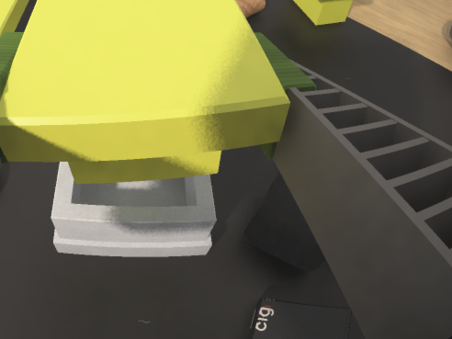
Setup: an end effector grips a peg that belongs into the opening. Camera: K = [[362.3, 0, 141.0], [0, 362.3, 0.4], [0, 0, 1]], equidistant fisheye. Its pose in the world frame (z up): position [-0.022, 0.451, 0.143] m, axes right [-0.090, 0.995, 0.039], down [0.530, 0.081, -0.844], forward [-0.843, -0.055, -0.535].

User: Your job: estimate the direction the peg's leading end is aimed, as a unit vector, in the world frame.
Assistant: [0.05, 0.10, -0.99]
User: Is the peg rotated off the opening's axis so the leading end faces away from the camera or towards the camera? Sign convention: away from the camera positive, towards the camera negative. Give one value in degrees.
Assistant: -3.4
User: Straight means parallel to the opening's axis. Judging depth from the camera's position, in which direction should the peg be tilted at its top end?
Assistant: Toward the camera's position
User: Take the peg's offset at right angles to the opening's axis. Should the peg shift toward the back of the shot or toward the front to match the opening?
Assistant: Toward the back
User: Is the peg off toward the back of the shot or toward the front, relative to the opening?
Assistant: Toward the front
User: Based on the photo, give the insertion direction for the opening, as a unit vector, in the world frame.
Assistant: [0.00, 0.00, -1.00]
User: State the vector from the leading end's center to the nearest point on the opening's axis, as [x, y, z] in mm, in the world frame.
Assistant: [-0.7, -2.5, 0.0]
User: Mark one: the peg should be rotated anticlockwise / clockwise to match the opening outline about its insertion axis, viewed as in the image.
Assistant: clockwise
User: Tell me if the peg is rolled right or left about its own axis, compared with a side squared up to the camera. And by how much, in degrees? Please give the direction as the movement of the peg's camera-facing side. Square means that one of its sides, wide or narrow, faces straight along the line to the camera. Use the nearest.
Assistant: 0.8 deg left
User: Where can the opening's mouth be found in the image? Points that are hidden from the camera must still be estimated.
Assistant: (134, 167)
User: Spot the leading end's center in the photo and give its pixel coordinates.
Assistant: (143, 143)
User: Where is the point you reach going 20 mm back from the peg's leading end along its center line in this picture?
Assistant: (139, 94)
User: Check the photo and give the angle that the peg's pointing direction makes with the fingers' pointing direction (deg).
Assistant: 76.0
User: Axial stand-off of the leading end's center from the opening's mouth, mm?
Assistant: 15.8 mm
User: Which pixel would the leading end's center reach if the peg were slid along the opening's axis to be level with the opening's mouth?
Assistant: (141, 170)
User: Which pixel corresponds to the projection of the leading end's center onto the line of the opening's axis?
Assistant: (135, 140)
